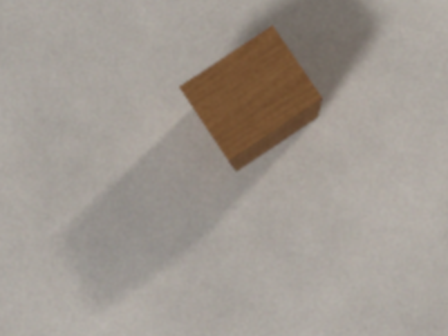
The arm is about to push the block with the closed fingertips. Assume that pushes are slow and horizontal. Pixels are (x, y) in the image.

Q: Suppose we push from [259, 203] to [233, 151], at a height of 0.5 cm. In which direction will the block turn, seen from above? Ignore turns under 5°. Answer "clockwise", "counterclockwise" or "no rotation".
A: clockwise
